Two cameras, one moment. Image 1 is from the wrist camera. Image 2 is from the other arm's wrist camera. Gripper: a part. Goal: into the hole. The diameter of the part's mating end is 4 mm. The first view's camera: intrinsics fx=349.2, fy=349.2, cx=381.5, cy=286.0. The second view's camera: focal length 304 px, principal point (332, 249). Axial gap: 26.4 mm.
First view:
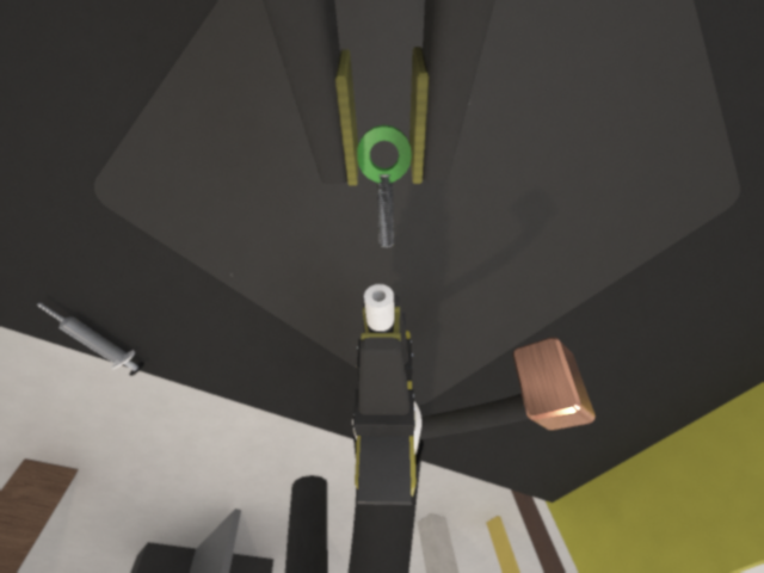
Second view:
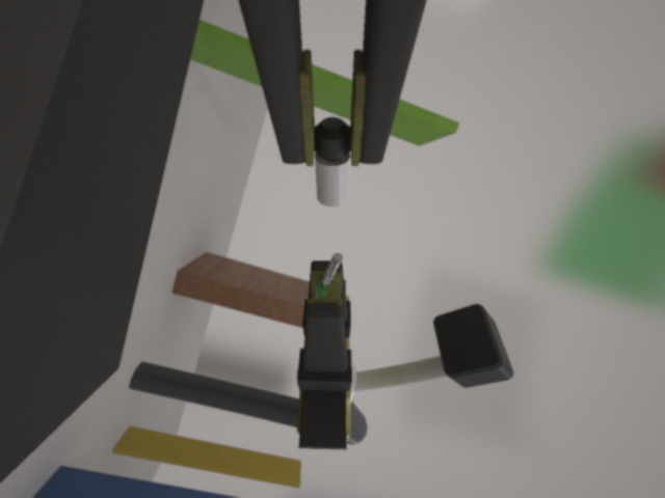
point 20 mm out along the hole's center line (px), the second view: (332, 238)
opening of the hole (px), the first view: (378, 295)
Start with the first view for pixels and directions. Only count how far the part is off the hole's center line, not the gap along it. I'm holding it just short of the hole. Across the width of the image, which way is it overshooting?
To the right.
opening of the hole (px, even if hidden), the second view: (332, 196)
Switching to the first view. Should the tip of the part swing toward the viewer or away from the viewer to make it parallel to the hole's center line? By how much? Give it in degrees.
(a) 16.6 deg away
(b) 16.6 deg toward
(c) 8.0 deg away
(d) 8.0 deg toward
a
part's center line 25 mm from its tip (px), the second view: (320, 290)
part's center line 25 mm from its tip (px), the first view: (384, 147)
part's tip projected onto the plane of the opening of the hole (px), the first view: (388, 301)
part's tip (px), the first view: (386, 244)
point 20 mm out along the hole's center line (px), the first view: (376, 254)
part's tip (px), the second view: (338, 256)
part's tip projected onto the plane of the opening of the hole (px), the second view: (339, 203)
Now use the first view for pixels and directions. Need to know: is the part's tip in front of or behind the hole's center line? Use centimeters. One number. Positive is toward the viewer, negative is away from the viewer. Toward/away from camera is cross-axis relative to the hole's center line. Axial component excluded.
0.23
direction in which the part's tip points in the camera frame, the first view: [0.03, 0.82, 0.58]
